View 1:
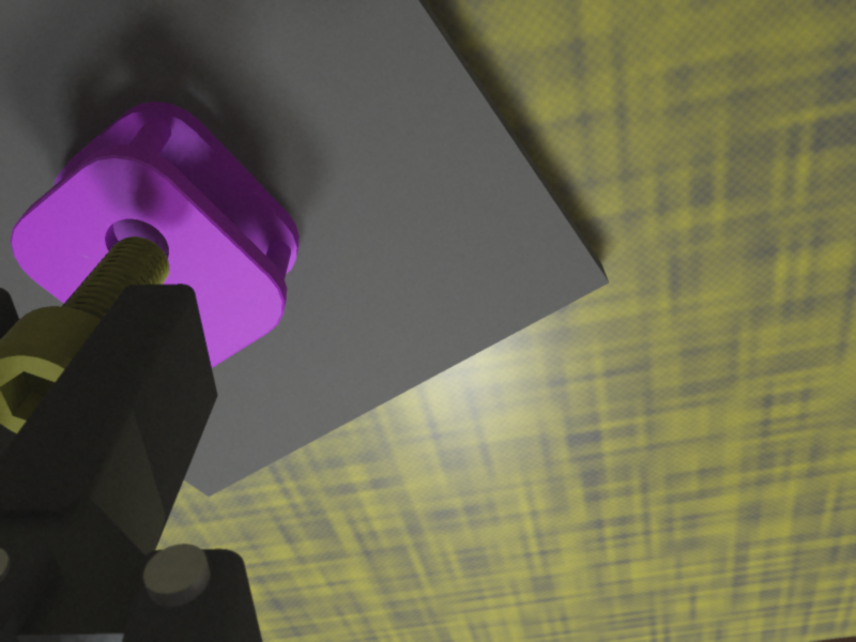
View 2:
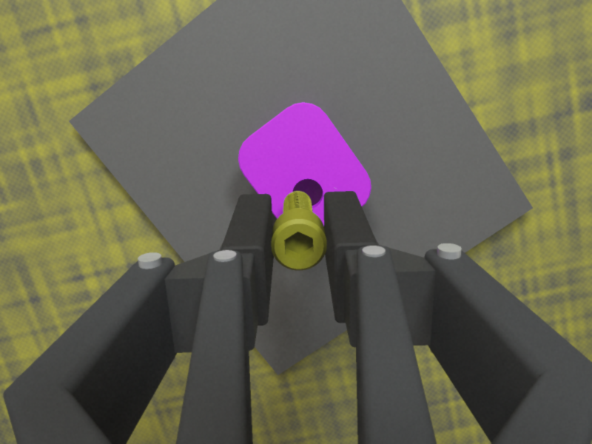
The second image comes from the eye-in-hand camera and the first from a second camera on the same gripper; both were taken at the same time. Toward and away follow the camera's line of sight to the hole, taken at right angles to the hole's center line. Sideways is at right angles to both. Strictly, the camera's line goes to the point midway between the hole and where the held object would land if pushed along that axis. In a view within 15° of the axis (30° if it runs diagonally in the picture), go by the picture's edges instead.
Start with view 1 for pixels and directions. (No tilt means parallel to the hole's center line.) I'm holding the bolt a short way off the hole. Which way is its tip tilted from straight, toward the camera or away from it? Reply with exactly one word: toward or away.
away
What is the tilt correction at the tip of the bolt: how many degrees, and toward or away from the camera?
5° toward the camera
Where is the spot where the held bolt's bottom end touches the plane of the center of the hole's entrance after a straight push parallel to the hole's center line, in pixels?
[154, 236]
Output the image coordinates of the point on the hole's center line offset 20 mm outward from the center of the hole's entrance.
[98, 313]
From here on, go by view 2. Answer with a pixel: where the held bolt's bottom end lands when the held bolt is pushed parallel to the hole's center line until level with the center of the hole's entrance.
[297, 199]
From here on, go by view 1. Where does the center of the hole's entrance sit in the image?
[137, 245]
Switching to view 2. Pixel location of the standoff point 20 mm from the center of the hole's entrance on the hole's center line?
[308, 205]
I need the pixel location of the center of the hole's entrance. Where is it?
[307, 194]
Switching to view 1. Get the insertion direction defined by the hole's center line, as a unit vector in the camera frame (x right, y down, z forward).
[-0.02, -0.62, 0.79]
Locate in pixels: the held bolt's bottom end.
[141, 261]
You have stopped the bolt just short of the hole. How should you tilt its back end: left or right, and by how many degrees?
Right, 4°
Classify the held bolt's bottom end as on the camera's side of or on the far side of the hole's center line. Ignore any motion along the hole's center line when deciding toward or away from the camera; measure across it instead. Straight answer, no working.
camera's side
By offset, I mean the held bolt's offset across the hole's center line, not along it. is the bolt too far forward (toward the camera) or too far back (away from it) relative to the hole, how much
too far forward, 3.7 mm
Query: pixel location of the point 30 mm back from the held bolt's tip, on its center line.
[63, 364]
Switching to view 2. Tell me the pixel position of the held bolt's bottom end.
[297, 204]
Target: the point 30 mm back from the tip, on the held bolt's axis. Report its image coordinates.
[298, 236]
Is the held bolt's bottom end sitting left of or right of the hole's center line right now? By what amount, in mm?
left, 3.6 mm
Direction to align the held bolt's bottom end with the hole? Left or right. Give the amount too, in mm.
right, 3.6 mm
